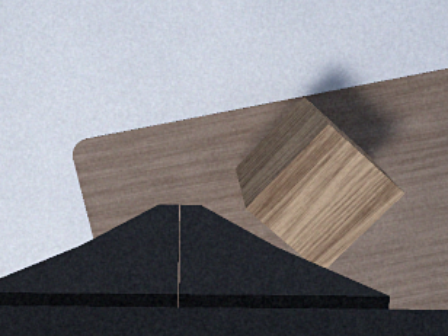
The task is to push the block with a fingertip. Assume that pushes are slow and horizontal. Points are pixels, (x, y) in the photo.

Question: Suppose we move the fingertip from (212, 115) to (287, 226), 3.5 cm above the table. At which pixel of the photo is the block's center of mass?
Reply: (312, 179)

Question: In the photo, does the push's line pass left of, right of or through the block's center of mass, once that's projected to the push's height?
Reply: Left of it

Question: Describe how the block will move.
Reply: It slides, and turns counterclockwise by about 55° (seen from above).
